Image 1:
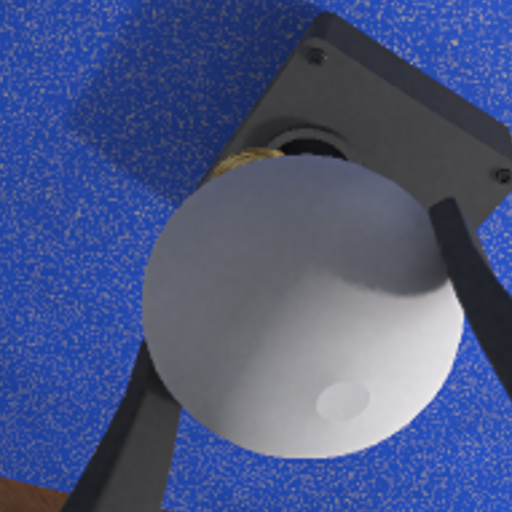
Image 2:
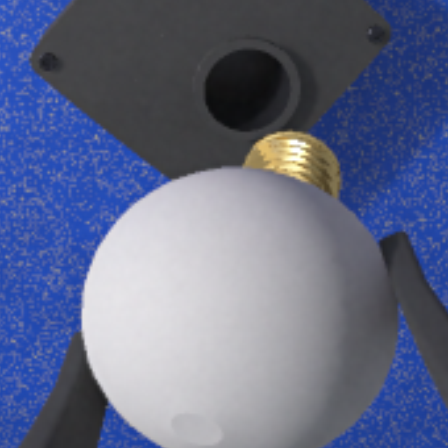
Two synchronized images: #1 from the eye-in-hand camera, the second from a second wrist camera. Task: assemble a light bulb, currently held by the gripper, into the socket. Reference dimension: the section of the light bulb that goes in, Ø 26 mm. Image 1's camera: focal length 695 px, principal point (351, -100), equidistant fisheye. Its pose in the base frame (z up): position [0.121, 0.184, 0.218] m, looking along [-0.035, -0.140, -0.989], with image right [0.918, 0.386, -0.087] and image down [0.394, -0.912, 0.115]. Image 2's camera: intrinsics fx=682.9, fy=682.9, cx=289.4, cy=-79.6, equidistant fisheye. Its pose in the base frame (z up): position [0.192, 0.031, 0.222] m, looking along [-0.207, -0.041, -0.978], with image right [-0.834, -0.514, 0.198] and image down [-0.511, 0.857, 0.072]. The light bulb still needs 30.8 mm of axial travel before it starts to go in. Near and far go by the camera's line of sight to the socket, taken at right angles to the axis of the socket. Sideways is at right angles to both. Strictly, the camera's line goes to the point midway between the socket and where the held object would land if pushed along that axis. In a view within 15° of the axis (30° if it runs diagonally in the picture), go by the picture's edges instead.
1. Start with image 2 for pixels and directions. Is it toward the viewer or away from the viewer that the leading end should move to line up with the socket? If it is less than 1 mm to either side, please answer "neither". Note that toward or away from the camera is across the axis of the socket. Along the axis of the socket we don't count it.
Toward
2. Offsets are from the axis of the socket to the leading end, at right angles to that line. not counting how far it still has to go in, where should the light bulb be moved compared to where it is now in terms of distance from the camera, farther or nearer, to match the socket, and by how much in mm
nearer, 15.3 mm
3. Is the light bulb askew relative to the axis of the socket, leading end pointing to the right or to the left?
Right
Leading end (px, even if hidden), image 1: (255, 189)
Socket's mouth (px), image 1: (309, 175)
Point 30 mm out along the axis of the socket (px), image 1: (294, 227)
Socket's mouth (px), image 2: (247, 91)
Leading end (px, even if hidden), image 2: (294, 171)
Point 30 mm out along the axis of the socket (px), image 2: (263, 126)
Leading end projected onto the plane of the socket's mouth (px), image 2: (273, 130)
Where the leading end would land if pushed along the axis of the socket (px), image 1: (277, 139)
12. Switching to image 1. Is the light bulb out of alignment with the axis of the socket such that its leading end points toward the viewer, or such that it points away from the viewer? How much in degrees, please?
14° away
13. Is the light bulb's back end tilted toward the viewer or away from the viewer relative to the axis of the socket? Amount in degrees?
14° toward
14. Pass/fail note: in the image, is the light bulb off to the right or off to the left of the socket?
Off to the left
